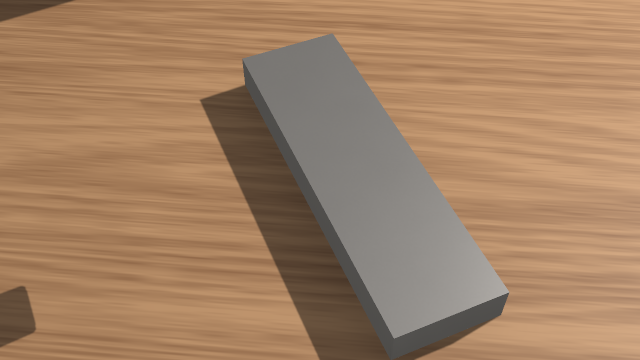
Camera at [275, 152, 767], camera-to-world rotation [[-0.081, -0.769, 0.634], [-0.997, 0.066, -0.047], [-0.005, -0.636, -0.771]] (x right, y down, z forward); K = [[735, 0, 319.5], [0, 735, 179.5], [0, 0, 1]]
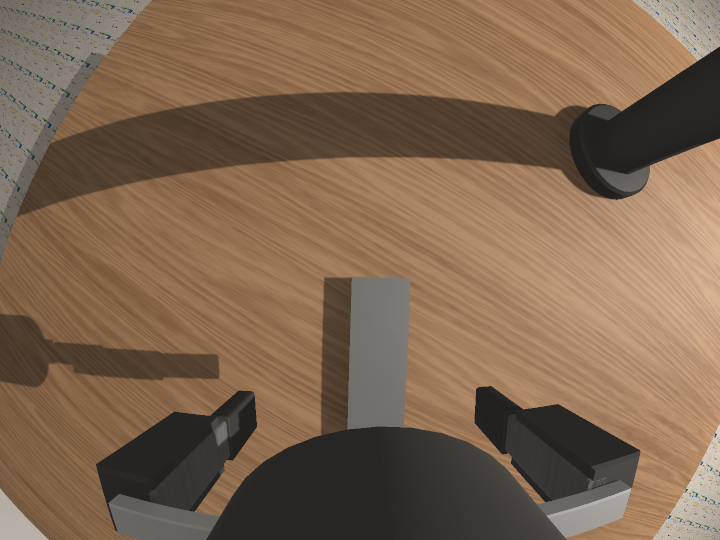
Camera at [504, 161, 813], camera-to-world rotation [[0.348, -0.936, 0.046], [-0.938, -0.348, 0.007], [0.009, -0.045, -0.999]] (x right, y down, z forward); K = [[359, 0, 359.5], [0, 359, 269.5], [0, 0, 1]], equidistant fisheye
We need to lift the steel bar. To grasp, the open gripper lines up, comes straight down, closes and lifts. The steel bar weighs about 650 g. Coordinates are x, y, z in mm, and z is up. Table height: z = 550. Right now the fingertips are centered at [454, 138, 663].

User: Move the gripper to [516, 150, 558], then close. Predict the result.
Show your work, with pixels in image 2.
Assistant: Open fingertips: [309, 276] and [444, 274]
Their height above the table: 8 mm
Way in: clear.
The fingers overlap it by 7 mm from their tips.
Width at the pads: 40 mm
Once gripped, the pads press on it head-on.
Weight: about 650 g
Center of mass: [377, 373], 68 mm horizontally from the middle of where it's gripped
That's more twist than the pads can resist.
Answer: It swings in the fingers, since they grip too far from its center of mass.

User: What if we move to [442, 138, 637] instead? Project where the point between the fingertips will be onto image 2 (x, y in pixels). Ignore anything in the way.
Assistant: [357, 414]

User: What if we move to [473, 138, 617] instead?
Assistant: [376, 352]

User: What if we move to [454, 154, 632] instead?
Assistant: [336, 381]

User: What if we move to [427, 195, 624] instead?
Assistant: [252, 393]

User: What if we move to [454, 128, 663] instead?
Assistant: [388, 419]

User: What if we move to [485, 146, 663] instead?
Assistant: [375, 340]

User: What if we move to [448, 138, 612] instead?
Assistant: [360, 389]

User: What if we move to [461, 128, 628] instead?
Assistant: [386, 383]
